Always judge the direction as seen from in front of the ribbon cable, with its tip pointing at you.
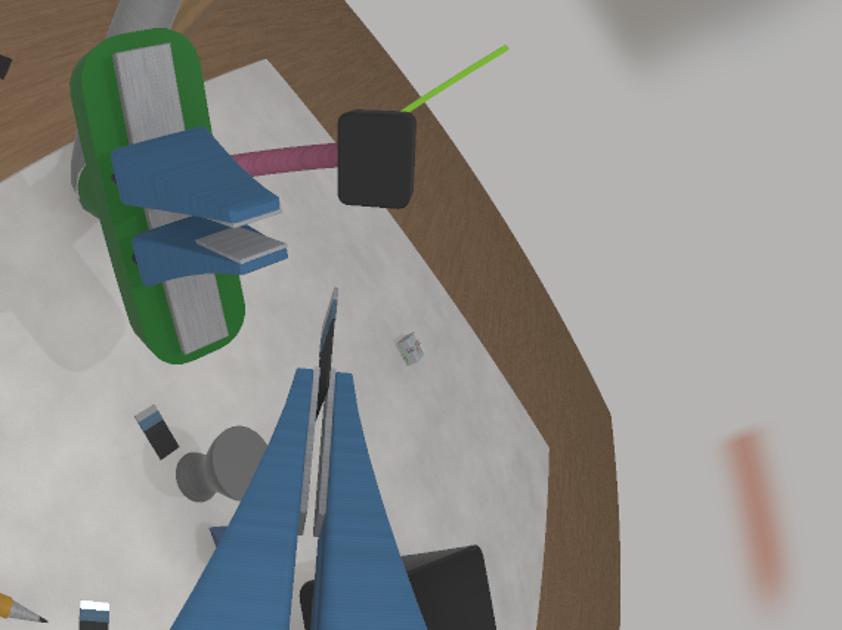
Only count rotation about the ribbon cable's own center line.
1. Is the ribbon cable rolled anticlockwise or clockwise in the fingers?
anticlockwise
